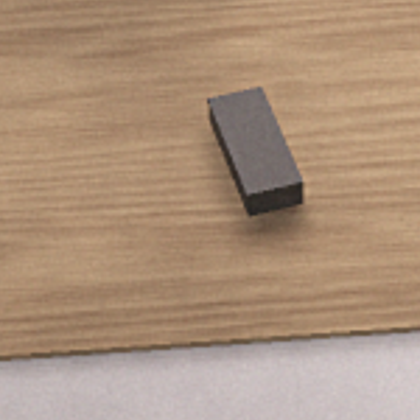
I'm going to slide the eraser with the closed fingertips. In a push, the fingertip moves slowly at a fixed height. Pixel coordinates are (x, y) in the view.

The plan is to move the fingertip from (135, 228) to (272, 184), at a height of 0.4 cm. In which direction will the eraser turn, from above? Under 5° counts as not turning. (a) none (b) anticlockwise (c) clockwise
b
